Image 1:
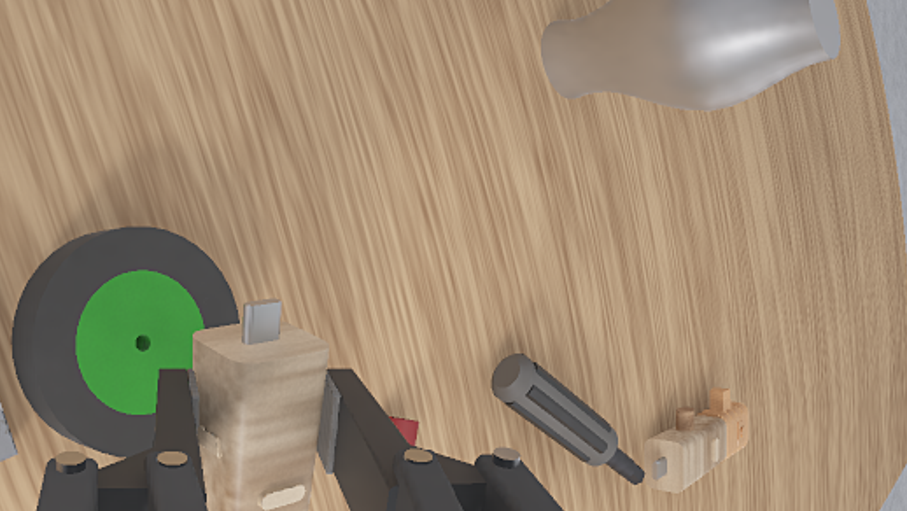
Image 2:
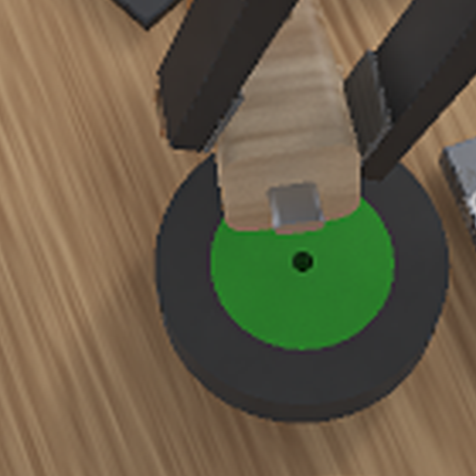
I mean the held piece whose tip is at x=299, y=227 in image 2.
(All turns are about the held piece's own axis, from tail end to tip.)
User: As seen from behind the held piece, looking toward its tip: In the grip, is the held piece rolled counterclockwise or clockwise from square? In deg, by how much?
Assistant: 27° clockwise
